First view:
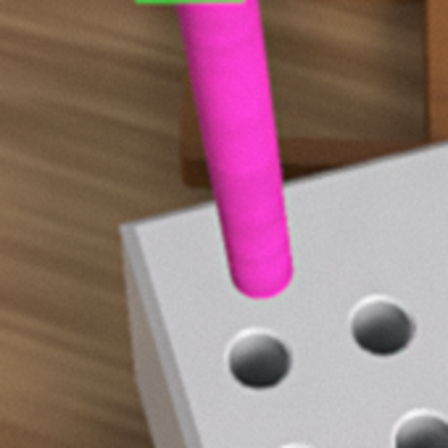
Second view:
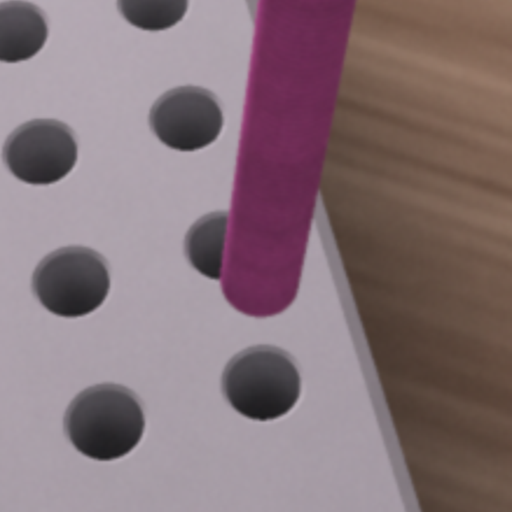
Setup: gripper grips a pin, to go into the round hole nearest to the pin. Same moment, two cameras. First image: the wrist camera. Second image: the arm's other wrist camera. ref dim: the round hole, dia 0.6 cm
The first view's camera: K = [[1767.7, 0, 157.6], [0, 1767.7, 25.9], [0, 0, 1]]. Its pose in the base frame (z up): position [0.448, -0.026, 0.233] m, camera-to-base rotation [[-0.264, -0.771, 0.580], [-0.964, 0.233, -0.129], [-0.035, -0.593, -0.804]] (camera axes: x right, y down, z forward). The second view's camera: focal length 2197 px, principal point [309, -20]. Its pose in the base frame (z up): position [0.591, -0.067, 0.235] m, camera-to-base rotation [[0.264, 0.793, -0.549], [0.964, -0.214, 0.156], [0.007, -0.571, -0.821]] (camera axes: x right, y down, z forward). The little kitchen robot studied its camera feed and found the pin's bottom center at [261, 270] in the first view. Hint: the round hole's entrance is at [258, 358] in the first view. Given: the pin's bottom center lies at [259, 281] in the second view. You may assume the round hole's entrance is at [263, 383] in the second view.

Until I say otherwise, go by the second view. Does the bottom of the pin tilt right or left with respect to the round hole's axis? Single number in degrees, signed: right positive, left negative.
-5

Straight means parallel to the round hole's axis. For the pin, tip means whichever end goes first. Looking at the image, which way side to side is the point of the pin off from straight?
Left

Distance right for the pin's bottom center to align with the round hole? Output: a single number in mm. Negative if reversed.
0.1

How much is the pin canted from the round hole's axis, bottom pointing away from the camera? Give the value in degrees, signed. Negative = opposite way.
-1
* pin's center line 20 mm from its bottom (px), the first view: [242, 154]
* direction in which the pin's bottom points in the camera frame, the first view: [0.12, 0.58, 0.81]
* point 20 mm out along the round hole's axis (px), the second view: [260, 266]
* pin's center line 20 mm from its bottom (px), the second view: [283, 138]
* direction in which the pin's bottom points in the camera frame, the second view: [-0.10, 0.58, 0.81]
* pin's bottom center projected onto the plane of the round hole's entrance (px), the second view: [262, 384]
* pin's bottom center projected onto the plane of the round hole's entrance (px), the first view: [259, 358]

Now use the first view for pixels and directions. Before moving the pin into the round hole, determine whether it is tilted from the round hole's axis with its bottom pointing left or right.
right

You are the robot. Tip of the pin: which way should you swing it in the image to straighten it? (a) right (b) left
b

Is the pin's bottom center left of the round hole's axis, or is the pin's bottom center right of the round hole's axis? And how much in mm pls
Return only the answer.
0.1 mm right
